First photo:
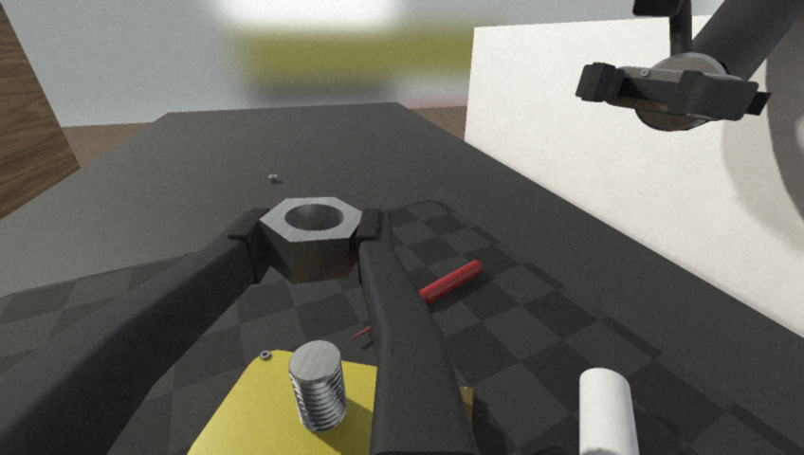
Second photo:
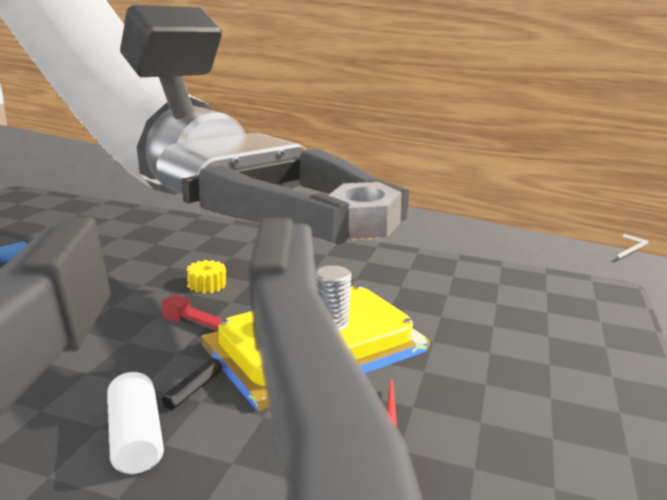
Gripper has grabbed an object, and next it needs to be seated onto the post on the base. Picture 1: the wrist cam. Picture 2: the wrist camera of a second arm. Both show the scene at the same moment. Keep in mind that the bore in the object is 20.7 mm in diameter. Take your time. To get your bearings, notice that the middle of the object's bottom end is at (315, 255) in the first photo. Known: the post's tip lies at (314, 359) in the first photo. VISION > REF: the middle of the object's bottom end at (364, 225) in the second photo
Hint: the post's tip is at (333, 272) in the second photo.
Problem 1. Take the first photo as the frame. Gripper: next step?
Swing the object's top 6° to the left, pivoting on its lower end. Shift the object 7 mm to the left and 19 mm toward the viewer. Then push it straight on.
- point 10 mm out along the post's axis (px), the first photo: (311, 340)
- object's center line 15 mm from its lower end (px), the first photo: (315, 221)
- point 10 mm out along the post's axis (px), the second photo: (334, 255)
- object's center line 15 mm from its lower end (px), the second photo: (364, 198)
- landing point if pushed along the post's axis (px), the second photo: (360, 284)
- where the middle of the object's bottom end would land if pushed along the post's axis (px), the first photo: (325, 320)
